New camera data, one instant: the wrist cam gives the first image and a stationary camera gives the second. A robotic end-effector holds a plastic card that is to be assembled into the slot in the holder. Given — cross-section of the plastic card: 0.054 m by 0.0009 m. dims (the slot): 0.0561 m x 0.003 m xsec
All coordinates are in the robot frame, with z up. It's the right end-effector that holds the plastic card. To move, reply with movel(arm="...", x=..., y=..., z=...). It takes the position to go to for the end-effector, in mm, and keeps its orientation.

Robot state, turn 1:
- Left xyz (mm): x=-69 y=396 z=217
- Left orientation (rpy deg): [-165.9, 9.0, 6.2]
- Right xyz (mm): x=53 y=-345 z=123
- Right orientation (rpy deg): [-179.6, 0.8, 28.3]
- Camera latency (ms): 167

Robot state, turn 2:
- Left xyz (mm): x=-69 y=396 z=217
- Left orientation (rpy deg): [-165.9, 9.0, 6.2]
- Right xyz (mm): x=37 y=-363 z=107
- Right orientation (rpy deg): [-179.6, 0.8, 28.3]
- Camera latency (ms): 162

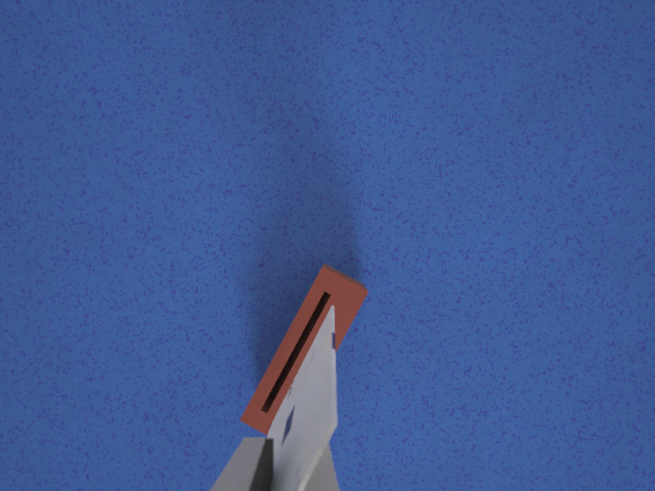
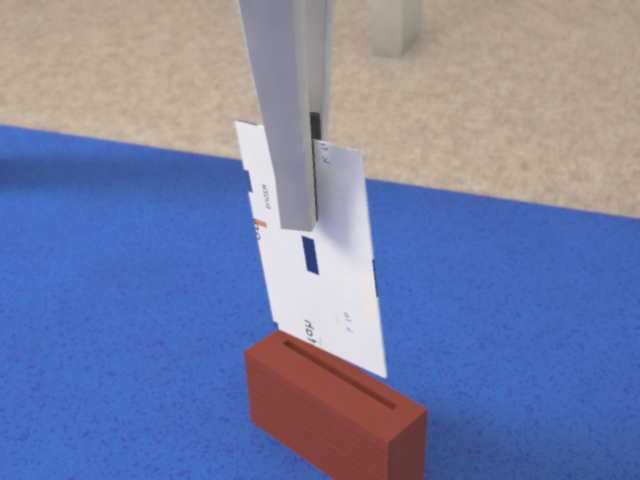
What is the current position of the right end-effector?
x=37 y=-363 z=107

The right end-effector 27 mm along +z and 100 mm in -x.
movel(arm="right", x=-63, y=-363, z=134)

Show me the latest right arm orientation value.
[-179.6, 0.8, 28.3]
